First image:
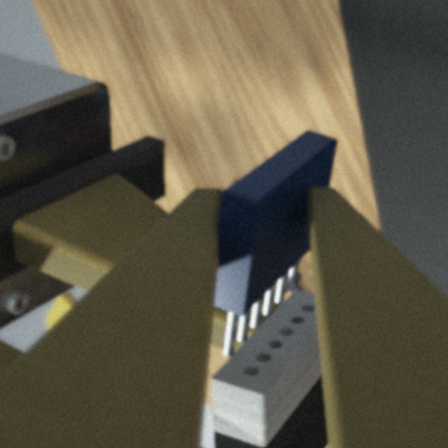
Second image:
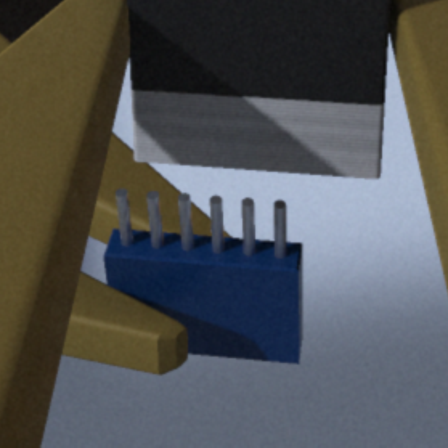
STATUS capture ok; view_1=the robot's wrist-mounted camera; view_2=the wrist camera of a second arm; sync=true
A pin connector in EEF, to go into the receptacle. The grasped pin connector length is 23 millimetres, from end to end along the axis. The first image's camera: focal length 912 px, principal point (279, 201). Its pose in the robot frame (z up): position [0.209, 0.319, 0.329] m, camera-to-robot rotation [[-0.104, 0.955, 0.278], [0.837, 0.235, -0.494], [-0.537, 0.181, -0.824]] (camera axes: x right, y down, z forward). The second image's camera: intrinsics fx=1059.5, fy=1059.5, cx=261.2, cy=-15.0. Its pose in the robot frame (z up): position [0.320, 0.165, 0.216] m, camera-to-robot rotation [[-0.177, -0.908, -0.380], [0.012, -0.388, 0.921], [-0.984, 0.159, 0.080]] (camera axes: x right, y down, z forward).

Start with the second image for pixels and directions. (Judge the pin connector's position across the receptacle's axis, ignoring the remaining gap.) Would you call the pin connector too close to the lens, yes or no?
No
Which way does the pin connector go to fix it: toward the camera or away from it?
Toward the camera, 1.4 mm.
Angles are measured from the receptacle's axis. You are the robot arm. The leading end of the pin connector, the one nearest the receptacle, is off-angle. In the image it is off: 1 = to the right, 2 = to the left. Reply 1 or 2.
2
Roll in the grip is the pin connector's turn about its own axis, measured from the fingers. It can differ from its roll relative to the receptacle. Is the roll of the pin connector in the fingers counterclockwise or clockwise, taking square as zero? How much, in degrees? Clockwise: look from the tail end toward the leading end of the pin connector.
Clockwise, 27.4°
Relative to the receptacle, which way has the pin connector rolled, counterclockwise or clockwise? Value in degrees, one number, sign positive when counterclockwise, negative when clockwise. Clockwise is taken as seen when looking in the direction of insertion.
+0.4
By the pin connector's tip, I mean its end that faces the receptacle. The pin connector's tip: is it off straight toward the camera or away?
Toward, by 7.8°.
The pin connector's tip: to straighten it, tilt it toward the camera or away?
Away, by 7.8°.
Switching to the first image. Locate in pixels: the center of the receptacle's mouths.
(281, 337)
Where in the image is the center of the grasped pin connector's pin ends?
(261, 318)
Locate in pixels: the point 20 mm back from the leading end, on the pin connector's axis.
(281, 182)
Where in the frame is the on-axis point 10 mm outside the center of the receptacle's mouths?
(281, 274)
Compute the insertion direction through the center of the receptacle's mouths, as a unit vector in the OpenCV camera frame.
[0.00, 0.91, 0.42]
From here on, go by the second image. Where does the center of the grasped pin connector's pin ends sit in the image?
(200, 198)
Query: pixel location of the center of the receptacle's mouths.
(260, 150)
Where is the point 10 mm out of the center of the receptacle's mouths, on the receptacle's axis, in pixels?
(259, 229)
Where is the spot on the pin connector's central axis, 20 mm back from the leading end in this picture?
(208, 326)
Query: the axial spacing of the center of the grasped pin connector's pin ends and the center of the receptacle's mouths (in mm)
6.9 mm
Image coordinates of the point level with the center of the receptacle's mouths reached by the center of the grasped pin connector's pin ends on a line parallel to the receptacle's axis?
(198, 143)
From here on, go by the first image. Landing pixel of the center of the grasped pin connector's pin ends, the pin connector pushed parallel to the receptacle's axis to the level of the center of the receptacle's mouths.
(261, 362)
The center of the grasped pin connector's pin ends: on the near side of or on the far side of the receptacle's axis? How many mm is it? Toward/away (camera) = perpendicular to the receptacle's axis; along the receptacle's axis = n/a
Near side, 6.0 mm
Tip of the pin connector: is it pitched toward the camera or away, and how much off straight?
Away, 3.1°
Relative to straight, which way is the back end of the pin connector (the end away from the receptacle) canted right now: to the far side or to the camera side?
Camera side
